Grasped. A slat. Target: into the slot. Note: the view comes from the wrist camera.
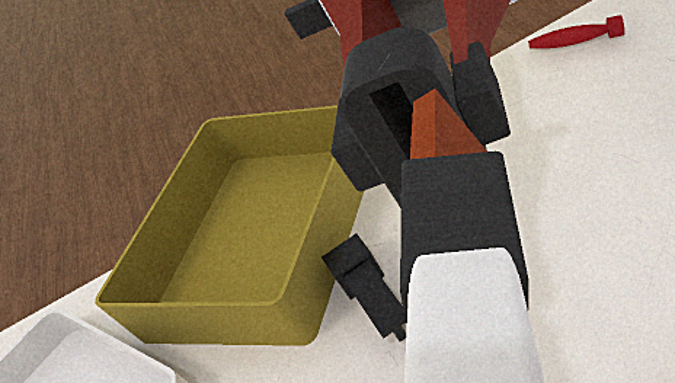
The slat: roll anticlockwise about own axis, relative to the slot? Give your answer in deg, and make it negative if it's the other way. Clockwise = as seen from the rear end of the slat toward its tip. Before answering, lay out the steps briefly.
Across its tip, its midline runs from (451, 145) to (472, 132)
Matched to the slot, that would run from (450, 143) to (473, 134)
So it's rolled about 12° anticlockwise
Answer: 12

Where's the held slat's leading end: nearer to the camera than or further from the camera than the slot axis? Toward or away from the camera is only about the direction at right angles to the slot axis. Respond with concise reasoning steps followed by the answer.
Tip at (461, 139), slot at (411, 137)
Gap along the axis ≈ 8.9 mm
Pushed straight in, it lands at (458, 117)
Its miss has a component of 16.2 px nearer to the camera
Scale that way ≈ 3.46 px/mm
Offset = 16.2 / 3.46 = 4.7 mm
Answer: Nearer

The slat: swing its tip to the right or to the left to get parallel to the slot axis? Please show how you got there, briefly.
Tip at (461, 139)
10 mm back along its center line: (463, 165)
If it were straight, that would be at (465, 166)
The difference has a component of 2.1 px to the left
At about 4.7 px/mm, that's 2.1 / 4.7 = 0.4 mm
Its rear end leans asin(0.4 / 10) = 2° that way, so its tip points to the right
Answer: Left

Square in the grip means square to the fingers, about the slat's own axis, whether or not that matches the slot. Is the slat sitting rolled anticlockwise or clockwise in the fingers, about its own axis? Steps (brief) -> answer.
Across its tip, its midline runs from (451, 145) to (472, 132)
Square in the fingers, that would run from (449, 140) to (474, 138)
So it's rolled about 31° anticlockwise
Answer: Anticlockwise
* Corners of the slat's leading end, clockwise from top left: (413, 101), (435, 87), (505, 173), (485, 184)
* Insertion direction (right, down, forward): [-0.08, -0.61, 0.79]
